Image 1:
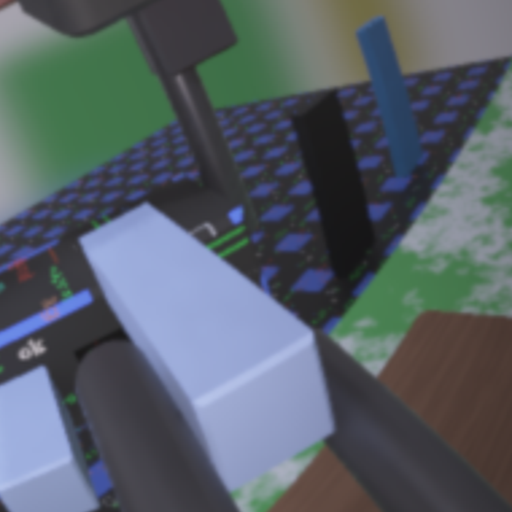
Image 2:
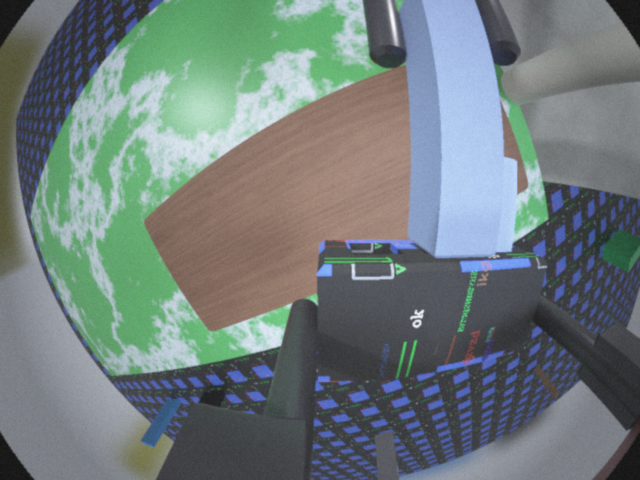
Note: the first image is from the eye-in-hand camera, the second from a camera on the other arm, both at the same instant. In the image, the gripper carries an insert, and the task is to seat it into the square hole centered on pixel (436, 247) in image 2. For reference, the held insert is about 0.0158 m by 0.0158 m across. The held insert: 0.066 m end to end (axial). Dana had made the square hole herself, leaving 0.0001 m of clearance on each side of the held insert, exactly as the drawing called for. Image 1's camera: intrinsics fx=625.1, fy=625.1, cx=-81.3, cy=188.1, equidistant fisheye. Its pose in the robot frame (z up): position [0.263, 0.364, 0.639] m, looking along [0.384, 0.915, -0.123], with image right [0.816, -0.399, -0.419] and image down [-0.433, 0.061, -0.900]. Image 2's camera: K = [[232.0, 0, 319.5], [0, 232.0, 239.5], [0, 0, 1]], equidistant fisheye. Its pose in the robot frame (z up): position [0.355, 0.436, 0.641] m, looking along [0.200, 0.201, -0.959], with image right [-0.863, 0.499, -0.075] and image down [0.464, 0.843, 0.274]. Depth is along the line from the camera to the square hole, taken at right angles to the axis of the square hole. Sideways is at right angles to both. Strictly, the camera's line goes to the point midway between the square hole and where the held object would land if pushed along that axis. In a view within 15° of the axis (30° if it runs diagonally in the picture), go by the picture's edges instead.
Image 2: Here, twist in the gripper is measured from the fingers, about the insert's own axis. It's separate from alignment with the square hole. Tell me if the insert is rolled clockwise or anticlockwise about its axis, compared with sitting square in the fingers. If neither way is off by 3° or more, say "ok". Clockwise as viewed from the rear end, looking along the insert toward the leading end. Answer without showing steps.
anticlockwise

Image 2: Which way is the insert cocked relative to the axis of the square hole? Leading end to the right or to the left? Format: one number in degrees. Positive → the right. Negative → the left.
-1

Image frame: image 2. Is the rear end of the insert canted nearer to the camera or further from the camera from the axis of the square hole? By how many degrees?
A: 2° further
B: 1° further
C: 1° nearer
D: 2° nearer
D

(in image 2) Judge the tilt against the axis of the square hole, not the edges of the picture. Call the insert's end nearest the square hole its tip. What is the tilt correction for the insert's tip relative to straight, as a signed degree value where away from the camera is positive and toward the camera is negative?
-2°

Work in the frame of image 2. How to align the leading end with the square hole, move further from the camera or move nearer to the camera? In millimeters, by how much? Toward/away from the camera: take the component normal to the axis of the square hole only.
29 mm further

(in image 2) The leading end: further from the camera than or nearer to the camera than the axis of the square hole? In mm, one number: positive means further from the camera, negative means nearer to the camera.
-29
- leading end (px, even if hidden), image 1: (126, 252)
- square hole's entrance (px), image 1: (116, 362)
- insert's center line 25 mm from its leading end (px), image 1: (165, 295)
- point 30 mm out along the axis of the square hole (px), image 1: (155, 434)
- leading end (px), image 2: (449, 247)
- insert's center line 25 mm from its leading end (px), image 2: (454, 137)
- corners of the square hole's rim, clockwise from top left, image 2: (408, 242), (444, 242), (466, 252), (425, 253)
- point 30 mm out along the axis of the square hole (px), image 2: (440, 162)
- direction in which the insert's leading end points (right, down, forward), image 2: [0.00, 0.97, 0.24]
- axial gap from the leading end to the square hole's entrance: 7 mm
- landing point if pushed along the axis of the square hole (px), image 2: (445, 274)
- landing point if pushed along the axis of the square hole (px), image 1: (118, 242)

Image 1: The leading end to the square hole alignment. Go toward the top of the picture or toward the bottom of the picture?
down

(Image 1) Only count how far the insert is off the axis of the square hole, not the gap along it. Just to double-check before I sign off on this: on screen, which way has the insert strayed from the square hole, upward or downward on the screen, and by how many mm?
Upward, 30 mm
